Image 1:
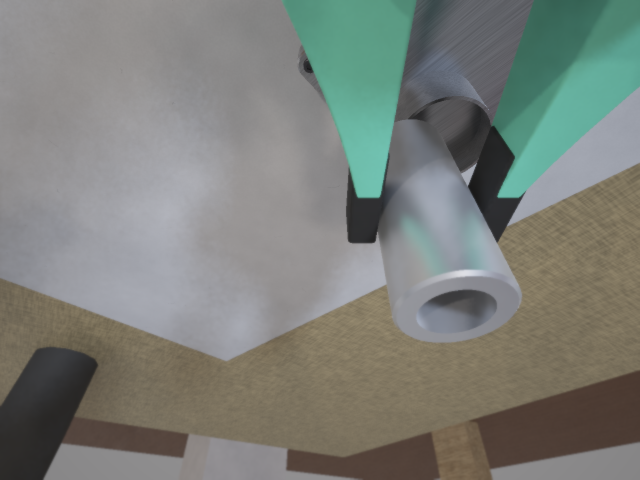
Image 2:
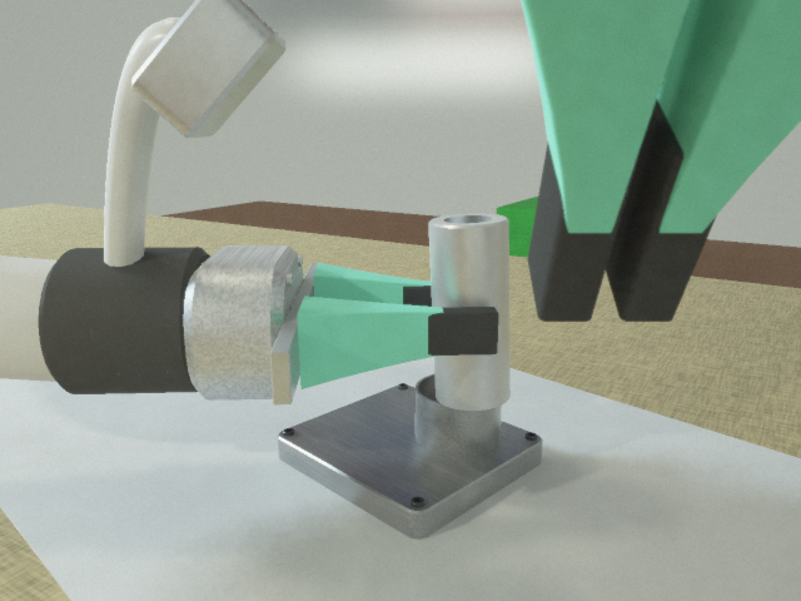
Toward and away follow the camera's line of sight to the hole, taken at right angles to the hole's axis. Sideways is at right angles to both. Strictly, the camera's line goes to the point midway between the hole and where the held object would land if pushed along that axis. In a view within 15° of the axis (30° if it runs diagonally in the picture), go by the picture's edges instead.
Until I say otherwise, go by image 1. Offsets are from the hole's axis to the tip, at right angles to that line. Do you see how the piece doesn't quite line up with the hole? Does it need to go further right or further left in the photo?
It needs to go further right.
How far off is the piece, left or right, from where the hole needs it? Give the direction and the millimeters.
15.7 mm left
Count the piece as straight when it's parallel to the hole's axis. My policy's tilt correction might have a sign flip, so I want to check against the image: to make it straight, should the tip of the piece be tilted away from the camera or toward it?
The tip should be tilted toward the camera.
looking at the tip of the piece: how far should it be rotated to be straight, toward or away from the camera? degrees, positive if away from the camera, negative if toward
-2°
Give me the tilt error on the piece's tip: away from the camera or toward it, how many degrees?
Away from the camera, 2°
